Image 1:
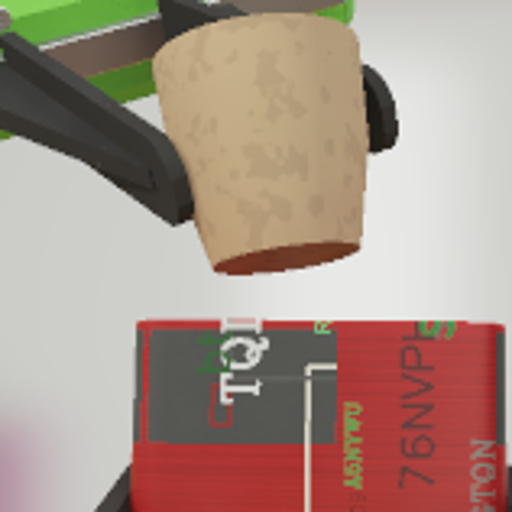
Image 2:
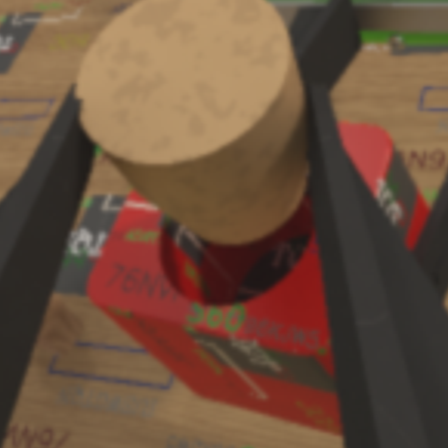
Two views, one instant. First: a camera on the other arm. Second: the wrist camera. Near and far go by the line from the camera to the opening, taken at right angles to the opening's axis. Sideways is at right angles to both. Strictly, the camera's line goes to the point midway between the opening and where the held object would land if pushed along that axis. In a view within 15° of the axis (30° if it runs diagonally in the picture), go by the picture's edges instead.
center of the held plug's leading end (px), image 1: x=286, y=259
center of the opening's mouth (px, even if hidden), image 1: x=321, y=335
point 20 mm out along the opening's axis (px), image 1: x=322, y=202
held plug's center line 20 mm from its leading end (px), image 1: x=267, y=128
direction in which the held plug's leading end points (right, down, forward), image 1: [0.15, 0.98, -0.09]
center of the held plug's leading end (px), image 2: x=239, y=180
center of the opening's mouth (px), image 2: x=236, y=223
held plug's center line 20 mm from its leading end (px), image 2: x=203, y=110
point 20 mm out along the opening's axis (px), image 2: x=183, y=158
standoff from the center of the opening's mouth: 10.9 mm
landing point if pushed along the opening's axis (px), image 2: x=266, y=214
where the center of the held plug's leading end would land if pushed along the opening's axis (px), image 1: x=285, y=333
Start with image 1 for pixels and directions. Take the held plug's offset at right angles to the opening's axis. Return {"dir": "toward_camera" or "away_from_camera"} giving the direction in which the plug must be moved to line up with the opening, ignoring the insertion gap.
{"dir": "away_from_camera"}
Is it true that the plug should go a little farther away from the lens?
Yes
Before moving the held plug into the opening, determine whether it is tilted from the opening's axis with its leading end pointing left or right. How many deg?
9.4° right
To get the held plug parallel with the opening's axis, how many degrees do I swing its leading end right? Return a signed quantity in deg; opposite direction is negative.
-9.4
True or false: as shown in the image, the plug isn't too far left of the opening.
False
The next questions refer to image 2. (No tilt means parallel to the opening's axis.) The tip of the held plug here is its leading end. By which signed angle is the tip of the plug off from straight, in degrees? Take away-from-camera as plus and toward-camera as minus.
+7.5°
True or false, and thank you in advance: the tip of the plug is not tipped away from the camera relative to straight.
False
